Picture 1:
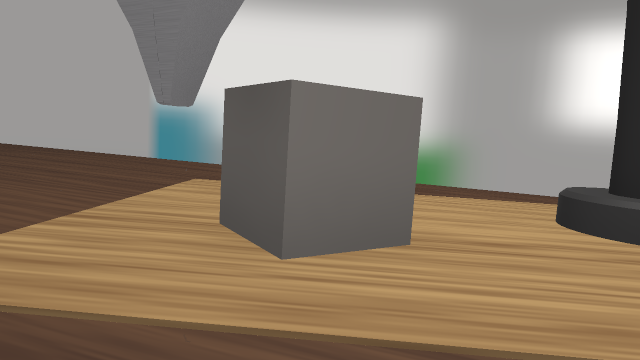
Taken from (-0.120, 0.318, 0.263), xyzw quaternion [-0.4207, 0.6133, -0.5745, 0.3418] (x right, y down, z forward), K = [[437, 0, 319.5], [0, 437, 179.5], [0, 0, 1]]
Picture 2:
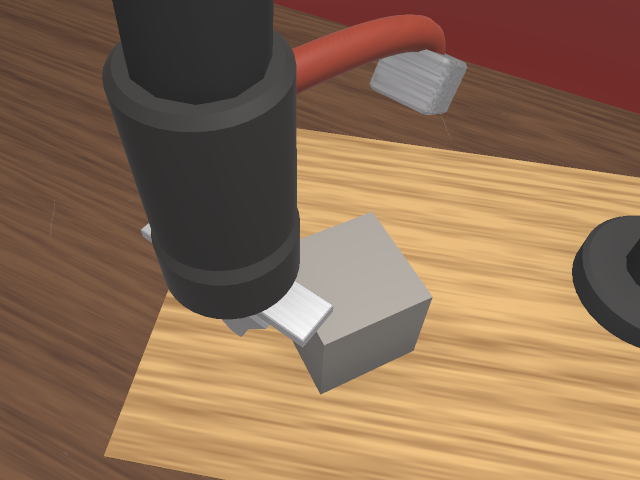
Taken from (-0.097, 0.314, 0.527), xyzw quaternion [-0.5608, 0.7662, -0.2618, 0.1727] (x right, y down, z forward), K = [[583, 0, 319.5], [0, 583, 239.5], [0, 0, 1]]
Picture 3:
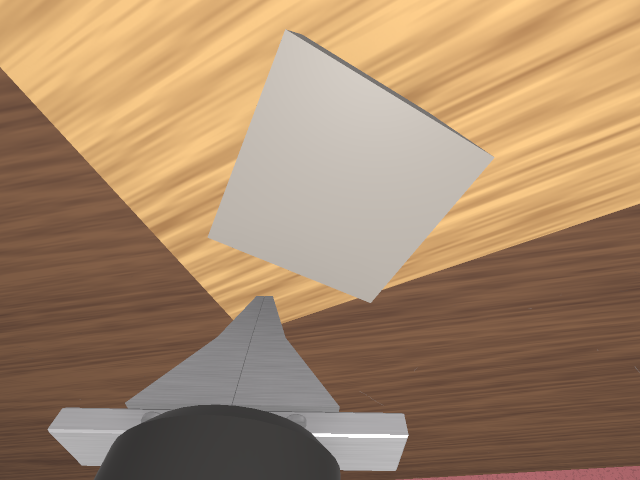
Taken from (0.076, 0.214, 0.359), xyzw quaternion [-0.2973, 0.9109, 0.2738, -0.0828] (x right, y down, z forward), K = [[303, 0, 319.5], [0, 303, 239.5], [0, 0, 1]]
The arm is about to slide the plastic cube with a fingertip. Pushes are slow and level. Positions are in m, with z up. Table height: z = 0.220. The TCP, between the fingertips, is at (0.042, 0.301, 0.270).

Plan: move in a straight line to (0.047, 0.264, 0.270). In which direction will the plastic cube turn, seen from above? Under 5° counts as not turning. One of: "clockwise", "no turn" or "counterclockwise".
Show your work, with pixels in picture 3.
The push goes from (266, 303) to (305, 236).
In picture 3, it goes mostly up.
The center of mass is at (335, 165). Projected to the push's height, it's at (337, 186).
The push's line passes through the center of mass.
Pushing up, through the center of mass, slides it with almost no turn.
Answer: no turn
